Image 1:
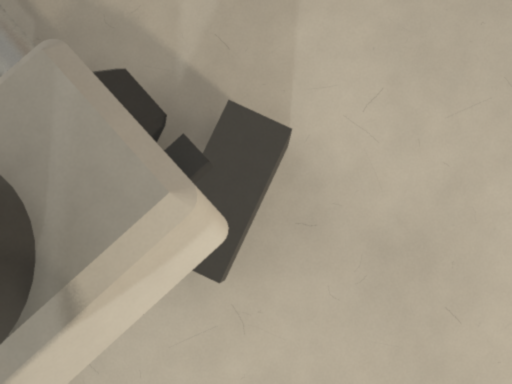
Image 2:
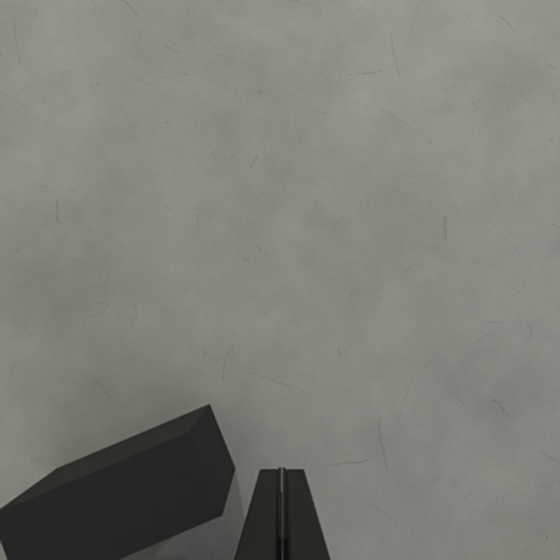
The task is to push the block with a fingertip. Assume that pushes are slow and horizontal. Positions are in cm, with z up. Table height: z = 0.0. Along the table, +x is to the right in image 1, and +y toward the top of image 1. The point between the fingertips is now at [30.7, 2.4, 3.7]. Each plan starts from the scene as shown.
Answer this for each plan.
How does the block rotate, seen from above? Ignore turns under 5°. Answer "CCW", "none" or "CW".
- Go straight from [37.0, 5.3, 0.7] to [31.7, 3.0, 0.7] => CW
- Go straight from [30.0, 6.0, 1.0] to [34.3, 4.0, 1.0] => CCW
